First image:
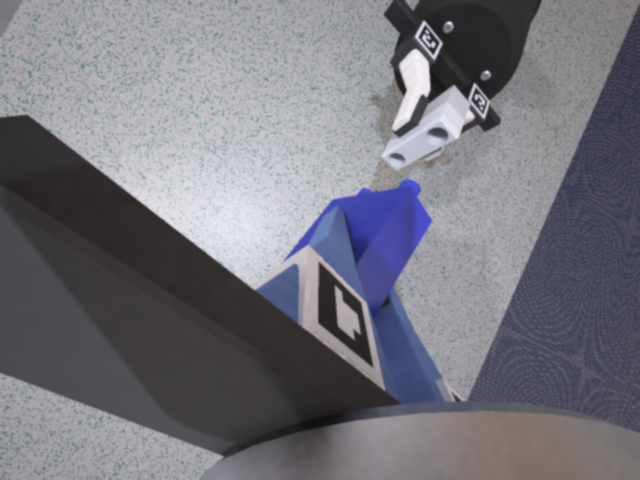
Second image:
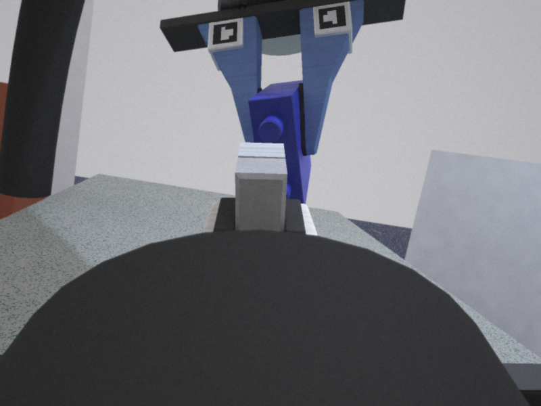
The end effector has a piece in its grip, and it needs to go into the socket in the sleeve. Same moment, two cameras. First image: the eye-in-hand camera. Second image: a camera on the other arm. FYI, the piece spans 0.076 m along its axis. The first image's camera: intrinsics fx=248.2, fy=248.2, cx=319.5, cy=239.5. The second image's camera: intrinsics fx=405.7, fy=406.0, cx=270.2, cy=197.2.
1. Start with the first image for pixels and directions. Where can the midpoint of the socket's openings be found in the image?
x=414, y=149
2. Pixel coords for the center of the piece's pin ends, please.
x=387, y=190
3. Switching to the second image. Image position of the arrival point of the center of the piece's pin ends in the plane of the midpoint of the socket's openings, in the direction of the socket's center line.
x=275, y=201
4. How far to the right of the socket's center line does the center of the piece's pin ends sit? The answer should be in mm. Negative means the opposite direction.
5
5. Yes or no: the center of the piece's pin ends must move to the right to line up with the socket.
No
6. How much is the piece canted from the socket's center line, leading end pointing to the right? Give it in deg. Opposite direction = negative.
-8
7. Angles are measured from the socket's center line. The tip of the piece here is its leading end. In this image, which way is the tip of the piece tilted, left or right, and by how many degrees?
Left, 8 degrees
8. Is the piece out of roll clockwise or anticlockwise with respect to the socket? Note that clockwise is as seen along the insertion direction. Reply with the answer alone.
Clockwise
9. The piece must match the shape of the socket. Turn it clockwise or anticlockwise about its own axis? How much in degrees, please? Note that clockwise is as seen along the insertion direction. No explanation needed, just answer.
Anticlockwise, 10°
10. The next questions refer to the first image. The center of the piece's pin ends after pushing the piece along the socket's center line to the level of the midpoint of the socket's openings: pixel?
x=409, y=142
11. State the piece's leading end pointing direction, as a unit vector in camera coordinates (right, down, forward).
[0.58, -0.75, 0.31]
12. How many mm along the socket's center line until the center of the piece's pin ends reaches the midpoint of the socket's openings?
30 mm
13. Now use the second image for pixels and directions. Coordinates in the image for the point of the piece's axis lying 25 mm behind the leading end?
x=281, y=148
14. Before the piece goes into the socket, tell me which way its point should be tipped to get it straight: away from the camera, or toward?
Away
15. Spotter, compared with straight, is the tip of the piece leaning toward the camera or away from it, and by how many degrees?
Toward the camera, 5°
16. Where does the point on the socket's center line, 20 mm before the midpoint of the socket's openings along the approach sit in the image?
x=261, y=175
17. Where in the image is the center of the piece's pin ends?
x=273, y=165
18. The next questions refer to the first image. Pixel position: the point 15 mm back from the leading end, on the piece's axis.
x=370, y=214
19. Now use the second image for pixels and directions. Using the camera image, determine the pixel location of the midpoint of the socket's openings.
x=260, y=201
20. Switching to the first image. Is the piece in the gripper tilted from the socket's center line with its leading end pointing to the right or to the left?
Right
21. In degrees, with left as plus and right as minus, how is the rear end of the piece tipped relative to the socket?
+10°
